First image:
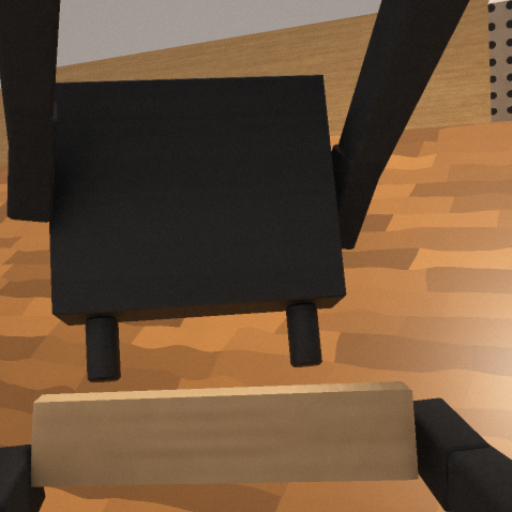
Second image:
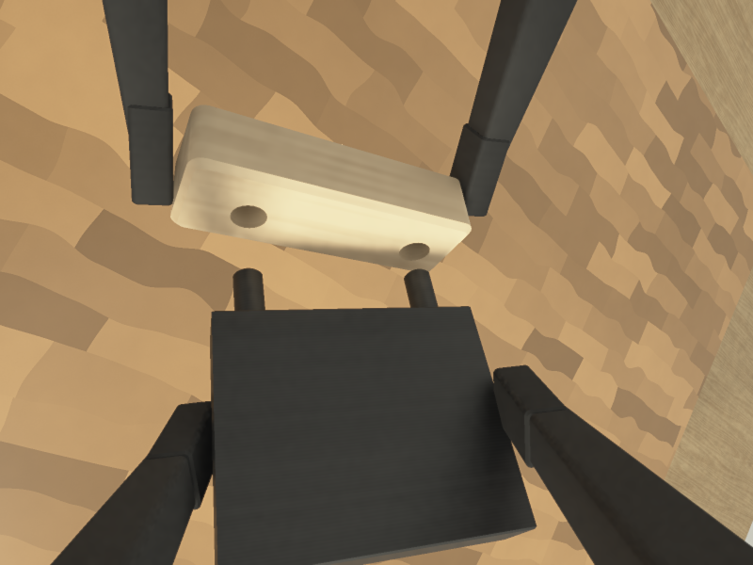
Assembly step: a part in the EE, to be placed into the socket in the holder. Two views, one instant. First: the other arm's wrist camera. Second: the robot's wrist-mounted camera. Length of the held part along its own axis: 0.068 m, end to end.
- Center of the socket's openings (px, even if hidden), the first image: [214, 392]
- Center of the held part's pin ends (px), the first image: [207, 373]
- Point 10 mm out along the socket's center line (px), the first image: [213, 344]
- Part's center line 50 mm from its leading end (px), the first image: [192, 163]
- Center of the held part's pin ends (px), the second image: [336, 274]
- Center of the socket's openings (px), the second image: [337, 235]
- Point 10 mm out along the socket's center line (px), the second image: [341, 269]
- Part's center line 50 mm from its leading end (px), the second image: [368, 468]
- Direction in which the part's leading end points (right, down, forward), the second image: [-0.18, -0.84, 0.51]
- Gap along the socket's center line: 5 mm
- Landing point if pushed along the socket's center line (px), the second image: [334, 259]
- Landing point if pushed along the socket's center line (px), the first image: [207, 395]

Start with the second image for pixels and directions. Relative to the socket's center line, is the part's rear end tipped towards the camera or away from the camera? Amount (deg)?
Towards, 0.1°

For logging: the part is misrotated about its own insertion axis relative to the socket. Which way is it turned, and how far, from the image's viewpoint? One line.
counterclockwise 12.1 degrees

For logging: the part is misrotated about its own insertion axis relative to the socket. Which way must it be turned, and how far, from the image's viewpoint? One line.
clockwise 12.1 degrees

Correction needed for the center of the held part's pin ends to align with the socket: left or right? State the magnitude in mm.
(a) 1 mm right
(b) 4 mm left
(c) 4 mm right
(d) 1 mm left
a

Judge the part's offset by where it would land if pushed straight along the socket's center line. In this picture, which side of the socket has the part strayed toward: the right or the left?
It has strayed toward the left.

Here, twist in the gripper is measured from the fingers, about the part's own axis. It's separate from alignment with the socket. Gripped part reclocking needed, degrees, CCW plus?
+16.1°

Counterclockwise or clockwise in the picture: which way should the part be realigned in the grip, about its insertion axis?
counterclockwise

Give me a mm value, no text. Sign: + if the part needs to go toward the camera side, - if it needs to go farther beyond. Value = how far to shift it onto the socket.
10

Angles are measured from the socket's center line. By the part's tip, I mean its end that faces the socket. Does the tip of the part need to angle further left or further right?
Further right

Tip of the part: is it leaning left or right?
Left.
